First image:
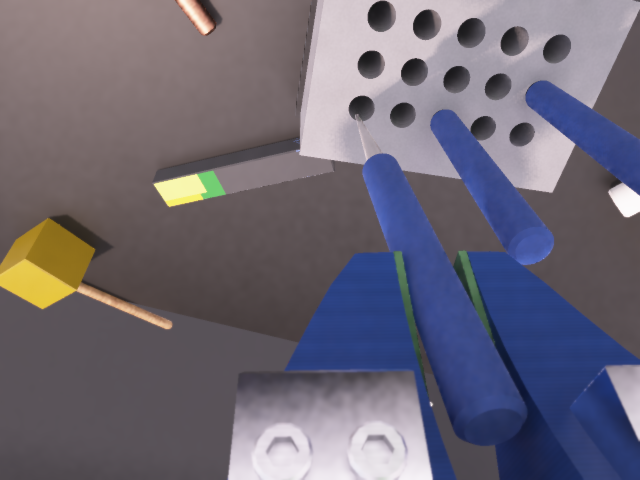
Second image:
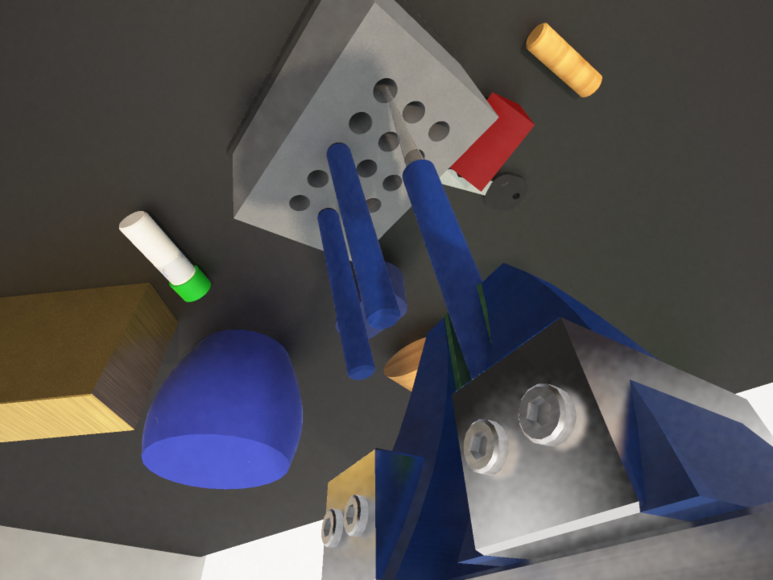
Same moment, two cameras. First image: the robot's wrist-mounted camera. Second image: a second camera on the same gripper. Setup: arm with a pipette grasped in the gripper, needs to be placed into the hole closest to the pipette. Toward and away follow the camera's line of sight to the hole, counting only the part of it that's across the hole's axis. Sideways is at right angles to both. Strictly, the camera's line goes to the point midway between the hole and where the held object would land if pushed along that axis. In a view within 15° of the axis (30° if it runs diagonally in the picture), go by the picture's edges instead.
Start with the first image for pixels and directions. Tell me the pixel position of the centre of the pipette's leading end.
(356, 115)
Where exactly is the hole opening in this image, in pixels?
(361, 108)
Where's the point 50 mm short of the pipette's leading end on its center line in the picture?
(389, 190)
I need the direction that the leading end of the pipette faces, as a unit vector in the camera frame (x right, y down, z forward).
[-0.08, -0.54, 0.84]
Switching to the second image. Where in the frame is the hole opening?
(385, 90)
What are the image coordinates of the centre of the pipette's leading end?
(386, 88)
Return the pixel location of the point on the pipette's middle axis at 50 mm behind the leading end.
(429, 201)
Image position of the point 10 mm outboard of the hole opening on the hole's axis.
(392, 107)
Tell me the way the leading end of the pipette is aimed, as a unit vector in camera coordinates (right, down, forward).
[-0.21, -0.82, 0.54]
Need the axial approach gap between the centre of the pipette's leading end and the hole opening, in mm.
2 mm
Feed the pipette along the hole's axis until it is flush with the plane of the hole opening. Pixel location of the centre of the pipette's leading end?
(384, 84)
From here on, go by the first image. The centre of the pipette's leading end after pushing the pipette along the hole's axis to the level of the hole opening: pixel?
(356, 113)
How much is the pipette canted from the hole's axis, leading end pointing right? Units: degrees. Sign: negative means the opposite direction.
-3
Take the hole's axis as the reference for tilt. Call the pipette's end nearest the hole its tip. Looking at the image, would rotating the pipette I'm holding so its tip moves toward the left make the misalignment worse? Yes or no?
Yes
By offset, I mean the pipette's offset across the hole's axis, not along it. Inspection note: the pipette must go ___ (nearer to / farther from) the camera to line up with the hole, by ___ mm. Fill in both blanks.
Nearer to, 1 mm
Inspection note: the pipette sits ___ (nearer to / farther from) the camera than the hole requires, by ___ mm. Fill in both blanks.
Farther from, 1 mm
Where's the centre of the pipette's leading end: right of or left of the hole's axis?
Left
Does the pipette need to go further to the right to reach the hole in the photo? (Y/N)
Y
